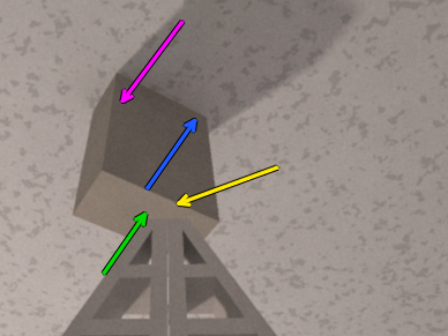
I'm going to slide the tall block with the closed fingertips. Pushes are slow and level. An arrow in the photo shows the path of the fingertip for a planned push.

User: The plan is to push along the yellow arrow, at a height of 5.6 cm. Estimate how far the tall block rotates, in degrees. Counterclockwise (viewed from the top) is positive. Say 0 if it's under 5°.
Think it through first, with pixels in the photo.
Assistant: The push goes from (276, 167) to (179, 203).
In the photo, it goes mostly left.
The center of mass is at (148, 159). Projected to the push's height, it's at (147, 175).
The push's line passes below the center of mass.
Pushing left, below the center of mass, turns it clockwise.
Answer: -37
